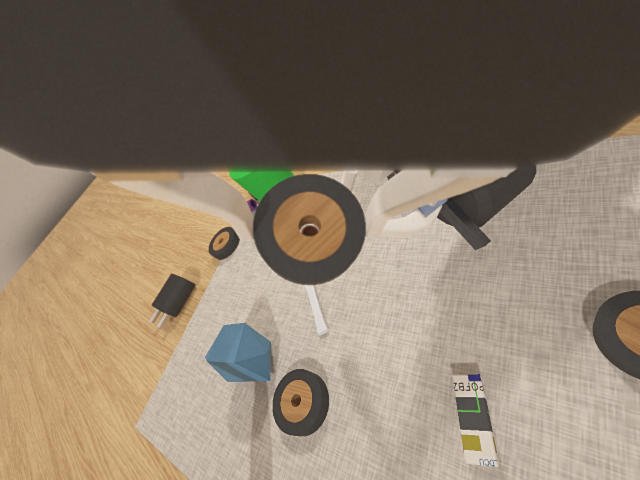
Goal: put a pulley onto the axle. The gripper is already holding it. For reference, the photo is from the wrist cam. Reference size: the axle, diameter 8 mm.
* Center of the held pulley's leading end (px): (309, 233)
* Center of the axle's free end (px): (309, 233)
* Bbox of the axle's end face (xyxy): [302, 225, 317, 240]
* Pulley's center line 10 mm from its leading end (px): (309, 227)
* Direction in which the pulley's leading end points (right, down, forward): [-0.03, 0.24, 0.97]
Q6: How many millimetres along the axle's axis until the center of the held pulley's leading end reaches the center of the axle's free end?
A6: Unclear from nearly end-on: roughly 0 to 12 mm. A look from the side would help.
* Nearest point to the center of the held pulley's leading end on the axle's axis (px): (309, 231)
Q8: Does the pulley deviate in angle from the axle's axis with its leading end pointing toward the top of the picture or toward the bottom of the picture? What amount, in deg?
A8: 0°
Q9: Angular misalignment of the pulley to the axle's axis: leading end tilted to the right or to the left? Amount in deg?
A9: 0°
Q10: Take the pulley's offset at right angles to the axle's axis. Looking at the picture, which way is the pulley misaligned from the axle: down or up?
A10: Down
